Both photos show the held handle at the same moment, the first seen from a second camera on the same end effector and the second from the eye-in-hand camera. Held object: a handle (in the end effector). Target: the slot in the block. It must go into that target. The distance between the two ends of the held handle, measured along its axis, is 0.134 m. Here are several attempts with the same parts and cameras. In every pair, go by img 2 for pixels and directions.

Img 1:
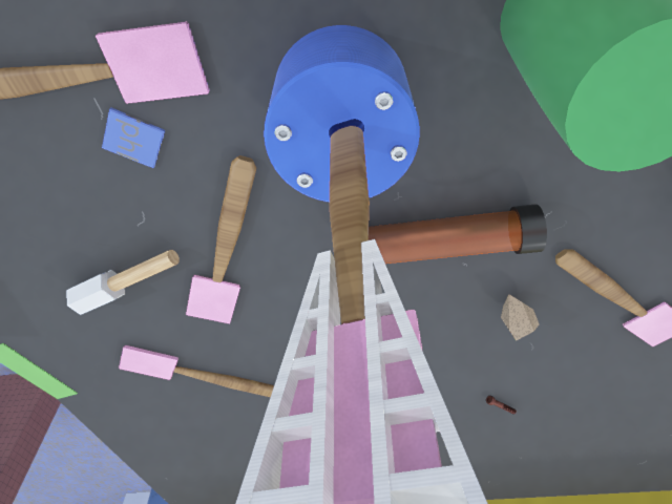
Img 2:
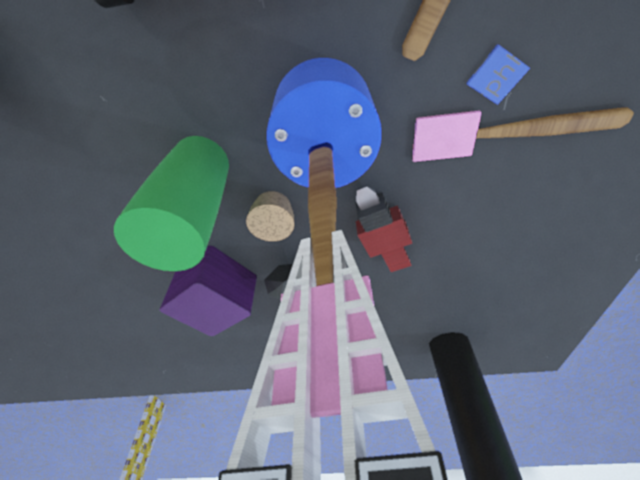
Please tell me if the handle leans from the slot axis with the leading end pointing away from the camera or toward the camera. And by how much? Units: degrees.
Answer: 0°

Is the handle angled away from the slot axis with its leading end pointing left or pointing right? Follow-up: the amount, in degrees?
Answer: 0°

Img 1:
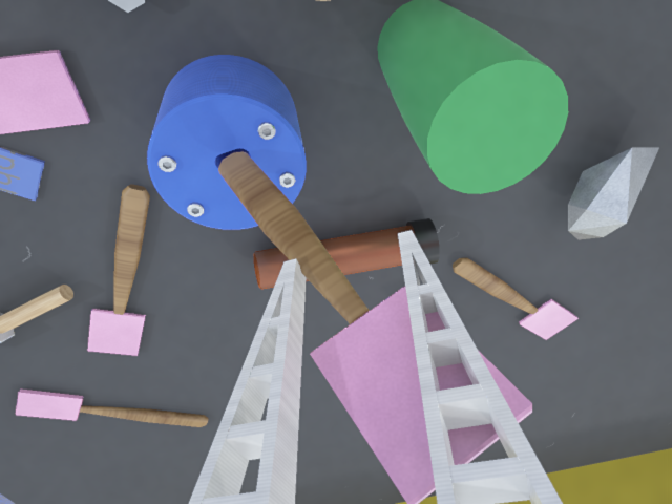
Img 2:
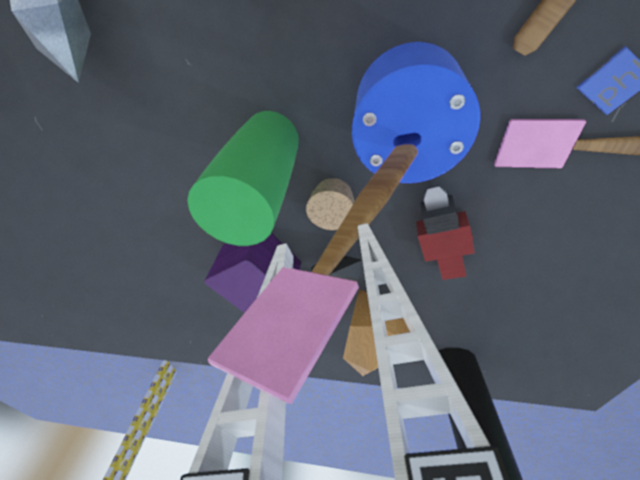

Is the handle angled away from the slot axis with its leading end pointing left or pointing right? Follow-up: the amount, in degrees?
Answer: right, 21°

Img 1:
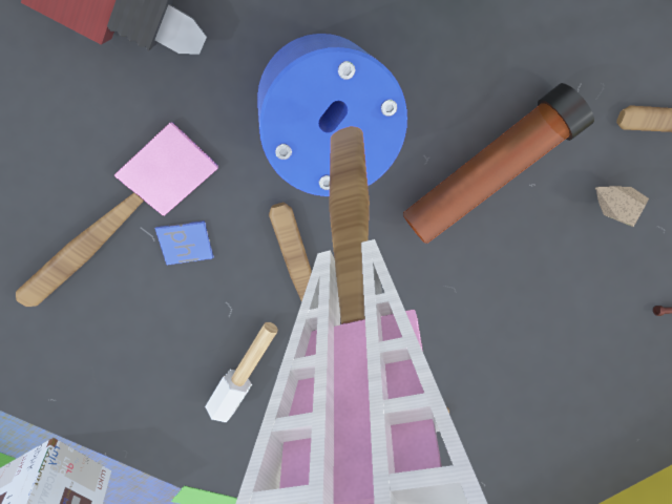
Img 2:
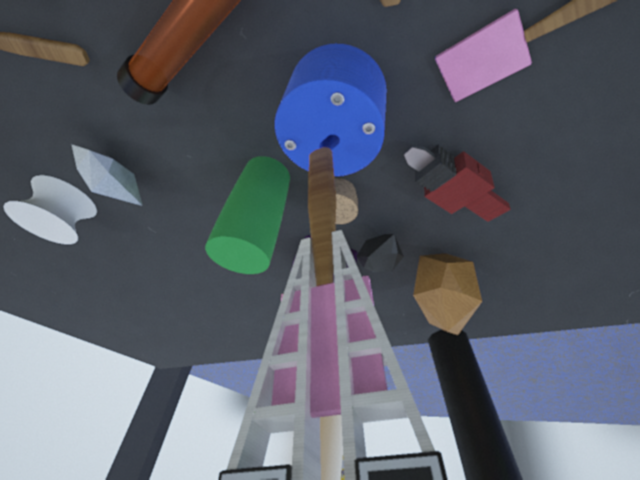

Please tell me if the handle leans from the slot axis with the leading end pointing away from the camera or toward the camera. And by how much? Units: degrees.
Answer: away, 12°

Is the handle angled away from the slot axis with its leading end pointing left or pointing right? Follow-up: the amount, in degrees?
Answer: left, 7°

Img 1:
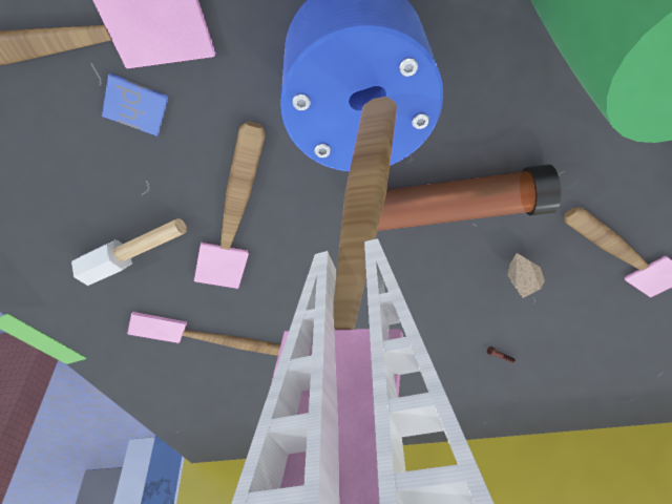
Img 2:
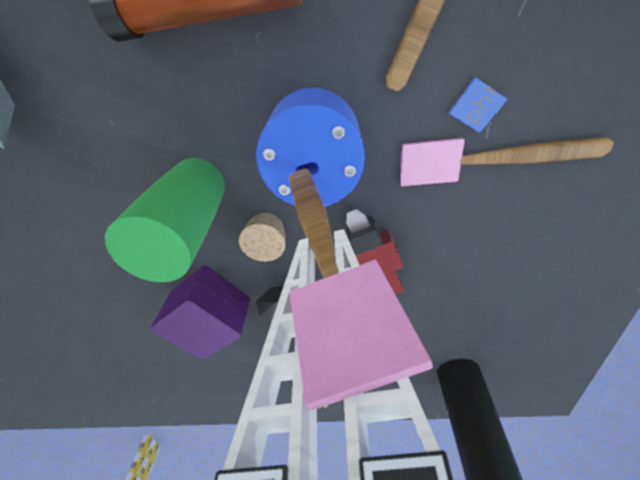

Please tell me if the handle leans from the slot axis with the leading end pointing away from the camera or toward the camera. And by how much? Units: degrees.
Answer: away, 6°

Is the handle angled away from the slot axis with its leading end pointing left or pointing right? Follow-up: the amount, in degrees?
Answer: left, 11°

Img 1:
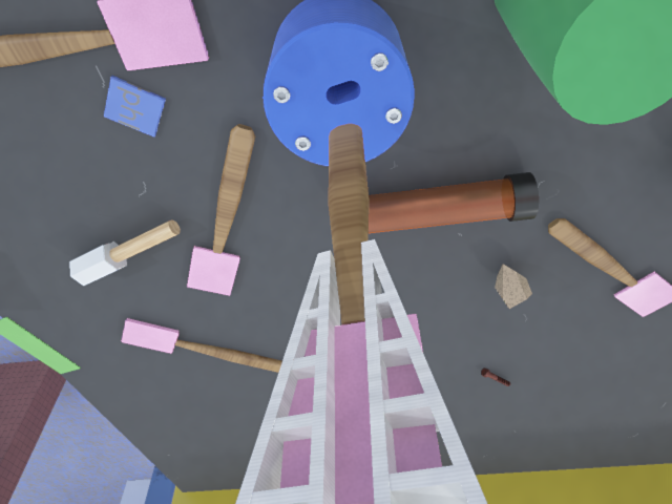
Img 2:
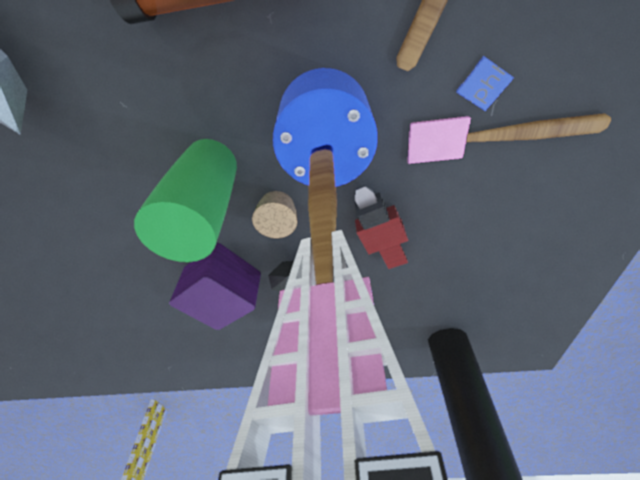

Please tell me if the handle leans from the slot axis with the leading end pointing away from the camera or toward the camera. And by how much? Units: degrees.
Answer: 0°

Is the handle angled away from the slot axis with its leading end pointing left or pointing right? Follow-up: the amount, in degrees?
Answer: 0°

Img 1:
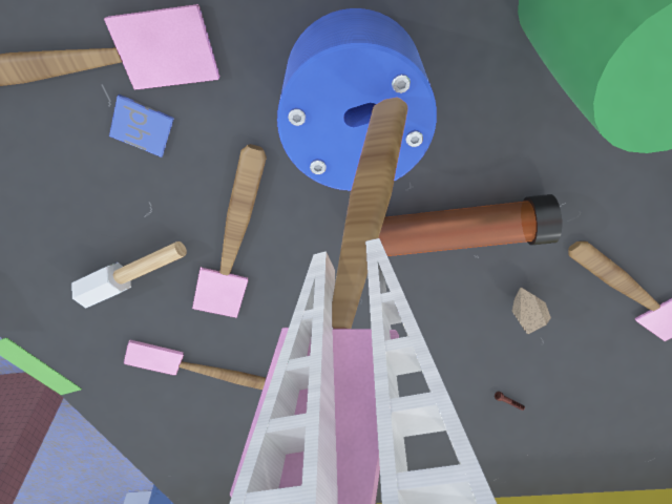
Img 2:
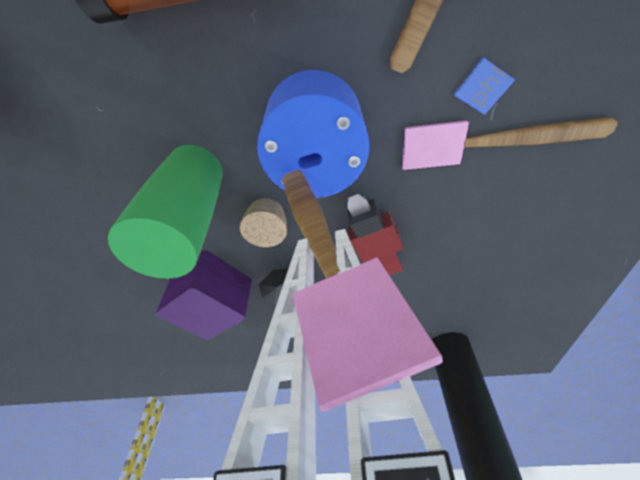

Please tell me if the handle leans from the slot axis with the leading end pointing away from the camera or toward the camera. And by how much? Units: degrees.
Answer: away, 11°

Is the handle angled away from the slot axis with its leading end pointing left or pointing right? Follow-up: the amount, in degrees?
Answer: left, 11°
